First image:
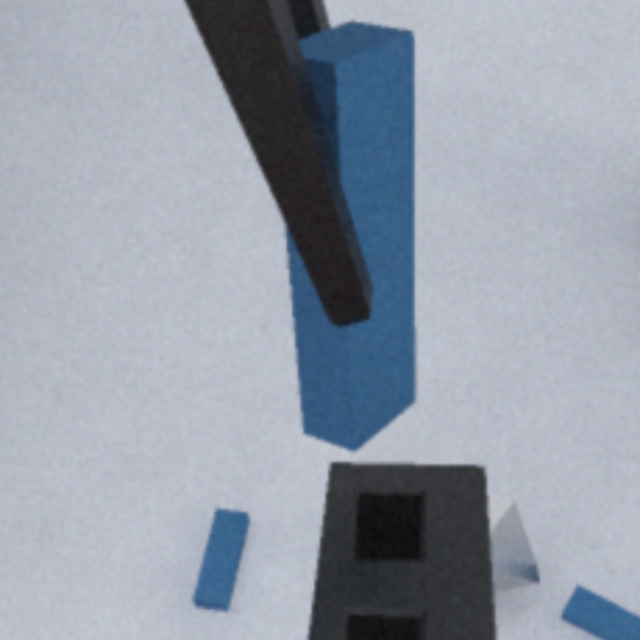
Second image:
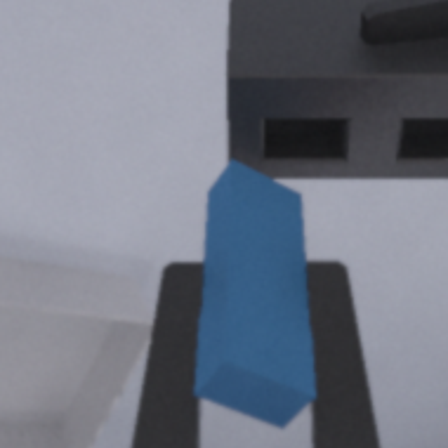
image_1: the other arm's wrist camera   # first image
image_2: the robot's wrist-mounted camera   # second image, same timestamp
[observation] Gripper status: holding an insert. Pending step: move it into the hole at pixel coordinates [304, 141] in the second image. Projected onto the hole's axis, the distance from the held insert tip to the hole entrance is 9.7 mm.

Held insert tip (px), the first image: [360, 417]
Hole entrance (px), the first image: [388, 521]
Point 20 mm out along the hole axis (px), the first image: [388, 379]
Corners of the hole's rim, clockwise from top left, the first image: [358, 488], [421, 490], [420, 557], [352, 556]
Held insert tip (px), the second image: [254, 192]
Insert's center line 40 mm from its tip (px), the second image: [255, 380]
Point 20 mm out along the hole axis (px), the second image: [310, 212]
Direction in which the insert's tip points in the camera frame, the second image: [-0.03, -0.63, 0.78]
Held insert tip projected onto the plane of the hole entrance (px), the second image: [254, 159]
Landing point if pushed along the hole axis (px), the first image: [361, 481]
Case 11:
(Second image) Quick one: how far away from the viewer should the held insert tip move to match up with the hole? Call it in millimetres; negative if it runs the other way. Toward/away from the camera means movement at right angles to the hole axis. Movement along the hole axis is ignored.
-3
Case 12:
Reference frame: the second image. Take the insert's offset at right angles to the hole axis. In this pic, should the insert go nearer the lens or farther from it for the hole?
Nearer
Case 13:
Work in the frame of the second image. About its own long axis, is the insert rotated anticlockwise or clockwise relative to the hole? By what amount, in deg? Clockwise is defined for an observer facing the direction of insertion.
Clockwise, 32 deg
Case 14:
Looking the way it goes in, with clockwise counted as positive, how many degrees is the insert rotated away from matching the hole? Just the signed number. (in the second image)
+32
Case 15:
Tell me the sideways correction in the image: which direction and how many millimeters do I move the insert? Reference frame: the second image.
Right, 9 mm
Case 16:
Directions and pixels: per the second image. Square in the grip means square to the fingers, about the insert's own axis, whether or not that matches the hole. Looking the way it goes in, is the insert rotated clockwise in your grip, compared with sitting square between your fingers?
Yes
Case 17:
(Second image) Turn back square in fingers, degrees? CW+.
-32°
